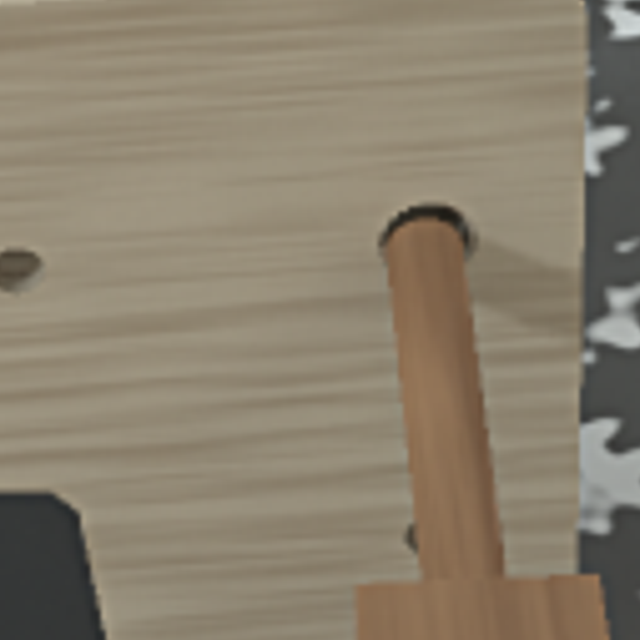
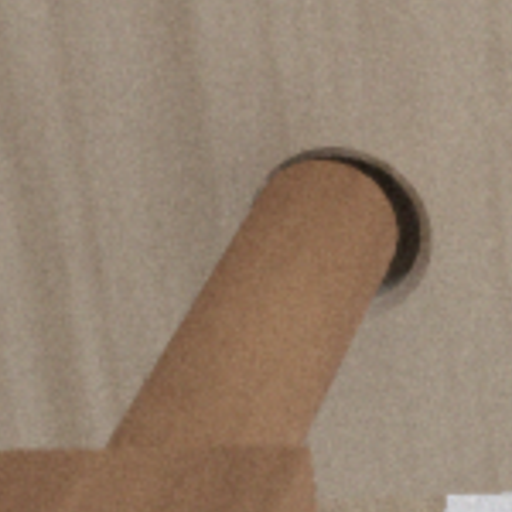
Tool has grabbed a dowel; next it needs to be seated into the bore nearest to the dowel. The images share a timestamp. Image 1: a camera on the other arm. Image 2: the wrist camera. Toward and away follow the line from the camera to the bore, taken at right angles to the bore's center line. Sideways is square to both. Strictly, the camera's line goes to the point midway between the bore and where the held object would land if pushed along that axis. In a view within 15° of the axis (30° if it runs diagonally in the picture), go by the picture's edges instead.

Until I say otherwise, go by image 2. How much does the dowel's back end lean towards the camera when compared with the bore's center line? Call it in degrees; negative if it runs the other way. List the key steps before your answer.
Leading end at [324, 229]
20 mm back along its center line: [218, 423]
If it were straight, that would be at [205, 437]
The difference has a component of 17.8 px towards the camera
At about 27.52 px/mm, that's 17.8 / 27.52 = 0.6 mm
Its back end leans asin(0.6 / 20) = 2° that way, so its leading end points away from the camera
So: 2

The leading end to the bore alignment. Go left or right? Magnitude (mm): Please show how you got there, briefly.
Leading end at [324, 229], bore at [340, 234]
Gap along the axis ≈ 0.2 mm
Pushed straight in, it lands at [326, 227]
Its miss has a component of 16.1 px left
Scale that way ≈ 27.2 px/mm
Offset = 16.1 / 27.2 = 0.6 mm
So: Right, 0.6 mm
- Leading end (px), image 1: [424, 249]
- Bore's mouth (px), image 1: [428, 241]
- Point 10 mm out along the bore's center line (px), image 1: [443, 336]
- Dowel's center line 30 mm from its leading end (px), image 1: [460, 546]
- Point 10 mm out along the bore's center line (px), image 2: [285, 331]
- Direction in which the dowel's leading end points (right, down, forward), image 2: [-0.01, -0.40, 0.92]
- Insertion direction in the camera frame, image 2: [0.02, -0.42, 0.91]
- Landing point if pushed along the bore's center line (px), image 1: [424, 247]

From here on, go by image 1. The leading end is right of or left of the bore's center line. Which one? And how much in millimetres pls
Left, 0.4 mm
